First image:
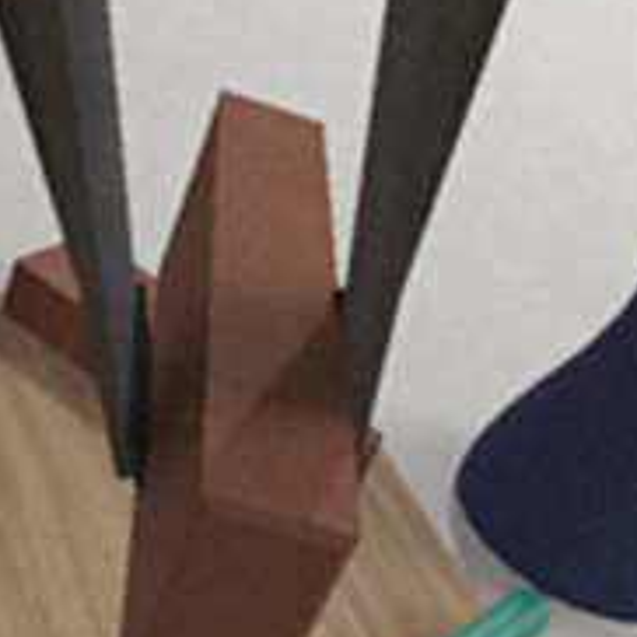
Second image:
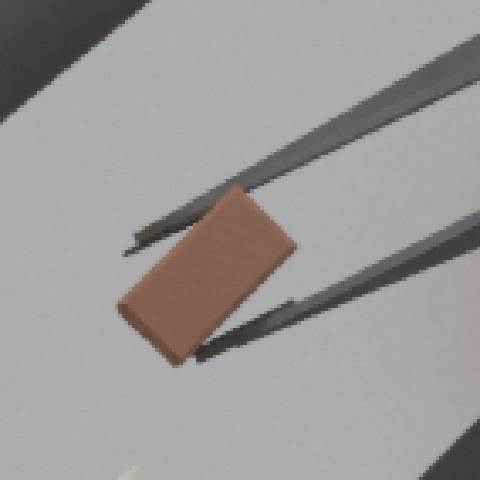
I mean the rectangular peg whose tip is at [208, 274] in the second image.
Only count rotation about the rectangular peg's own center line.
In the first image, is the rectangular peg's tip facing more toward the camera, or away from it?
away
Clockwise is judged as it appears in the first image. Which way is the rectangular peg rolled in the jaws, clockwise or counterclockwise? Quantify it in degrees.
18.1 deg clockwise
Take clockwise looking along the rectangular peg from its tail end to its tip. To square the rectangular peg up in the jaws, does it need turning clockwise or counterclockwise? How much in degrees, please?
18.1 deg counterclockwise
